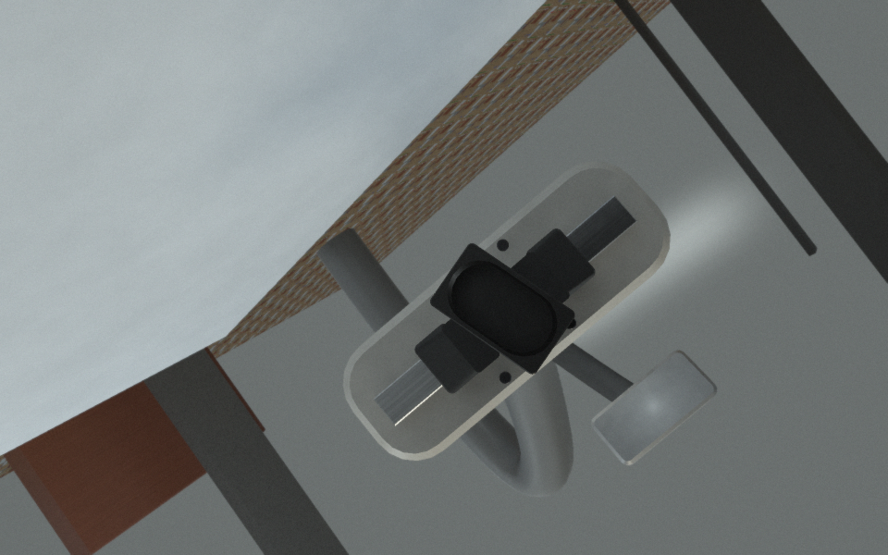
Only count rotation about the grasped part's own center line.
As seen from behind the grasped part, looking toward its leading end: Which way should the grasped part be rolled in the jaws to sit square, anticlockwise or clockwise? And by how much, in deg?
Anticlockwise, 15°
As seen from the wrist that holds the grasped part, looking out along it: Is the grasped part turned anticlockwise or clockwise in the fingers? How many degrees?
Clockwise, 15°
